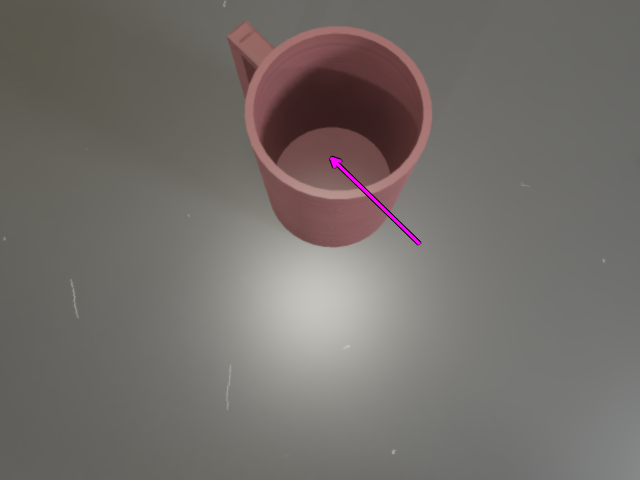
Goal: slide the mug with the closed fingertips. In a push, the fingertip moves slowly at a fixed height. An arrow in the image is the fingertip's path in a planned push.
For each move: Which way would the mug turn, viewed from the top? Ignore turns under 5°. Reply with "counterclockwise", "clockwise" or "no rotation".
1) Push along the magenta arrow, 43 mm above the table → no rotation
